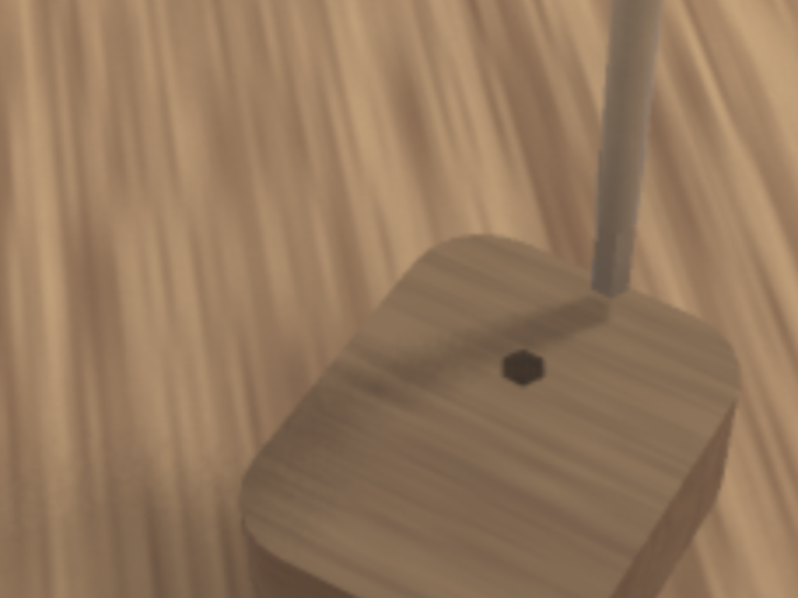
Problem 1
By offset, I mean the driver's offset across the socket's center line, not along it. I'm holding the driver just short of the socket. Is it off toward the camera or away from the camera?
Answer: It's off away from the camera.
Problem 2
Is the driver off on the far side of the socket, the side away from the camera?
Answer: Yes
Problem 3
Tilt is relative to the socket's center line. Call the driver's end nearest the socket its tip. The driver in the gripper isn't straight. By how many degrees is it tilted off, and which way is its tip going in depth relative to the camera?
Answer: 7°, tip away from the camera
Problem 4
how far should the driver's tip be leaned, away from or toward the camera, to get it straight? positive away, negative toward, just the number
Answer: -7°
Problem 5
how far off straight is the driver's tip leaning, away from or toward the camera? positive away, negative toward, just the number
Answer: +7°
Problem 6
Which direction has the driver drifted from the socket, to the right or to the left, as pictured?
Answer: It has drifted to the right.
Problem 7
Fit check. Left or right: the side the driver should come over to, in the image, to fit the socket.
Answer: Left
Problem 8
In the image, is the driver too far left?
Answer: No
